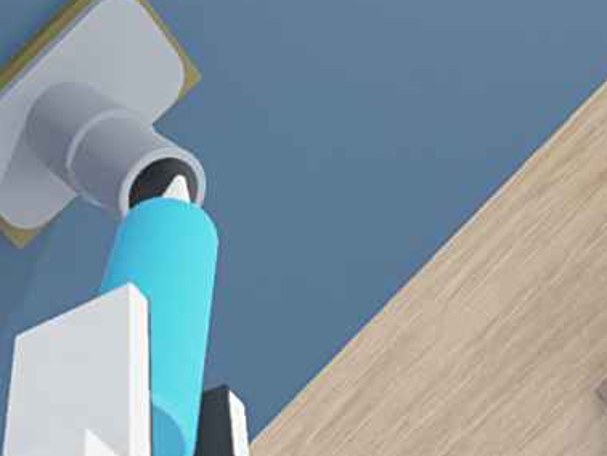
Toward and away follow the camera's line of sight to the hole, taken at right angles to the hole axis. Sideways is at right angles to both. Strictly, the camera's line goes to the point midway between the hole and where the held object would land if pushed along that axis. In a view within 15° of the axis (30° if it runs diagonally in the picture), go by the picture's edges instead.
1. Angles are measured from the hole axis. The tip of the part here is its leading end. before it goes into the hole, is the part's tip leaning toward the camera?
no
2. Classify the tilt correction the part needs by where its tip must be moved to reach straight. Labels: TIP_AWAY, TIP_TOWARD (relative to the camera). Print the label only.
TIP_TOWARD
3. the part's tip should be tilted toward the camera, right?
yes
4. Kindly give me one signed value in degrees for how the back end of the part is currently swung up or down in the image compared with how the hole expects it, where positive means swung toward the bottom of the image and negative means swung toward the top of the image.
+22°
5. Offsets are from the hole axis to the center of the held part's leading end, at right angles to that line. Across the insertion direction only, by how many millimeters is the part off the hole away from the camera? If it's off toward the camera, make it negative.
-5.8 mm
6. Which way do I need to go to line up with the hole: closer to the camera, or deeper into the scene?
Deeper into the scene.
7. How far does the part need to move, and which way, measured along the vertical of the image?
4.6 mm toward the bottom
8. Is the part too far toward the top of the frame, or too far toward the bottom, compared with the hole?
Too far toward the top
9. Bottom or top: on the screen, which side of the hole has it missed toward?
top
